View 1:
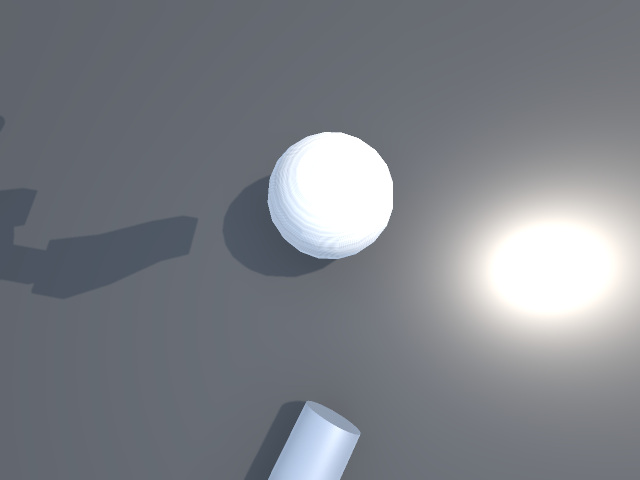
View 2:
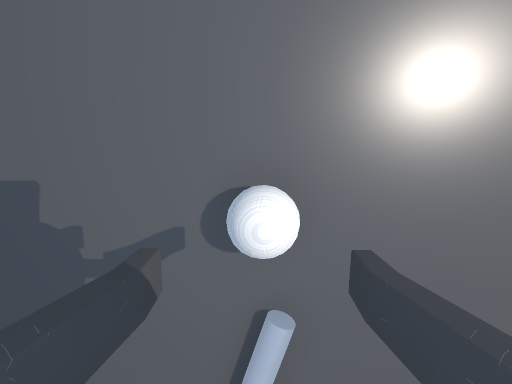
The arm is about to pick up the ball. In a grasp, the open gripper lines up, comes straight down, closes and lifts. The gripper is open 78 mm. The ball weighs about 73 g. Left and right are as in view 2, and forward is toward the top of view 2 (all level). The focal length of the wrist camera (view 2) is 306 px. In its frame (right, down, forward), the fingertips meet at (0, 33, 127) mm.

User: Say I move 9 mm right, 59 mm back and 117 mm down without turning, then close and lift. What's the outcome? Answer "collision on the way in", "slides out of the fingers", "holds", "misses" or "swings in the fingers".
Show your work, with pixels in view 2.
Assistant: Open fingertips: (219, 273) and (314, 274)
Their height above the table: 44 mm
Way in: clear.
Between the pads: nothing. They close 4 mm to the side of it.
Answer: misses
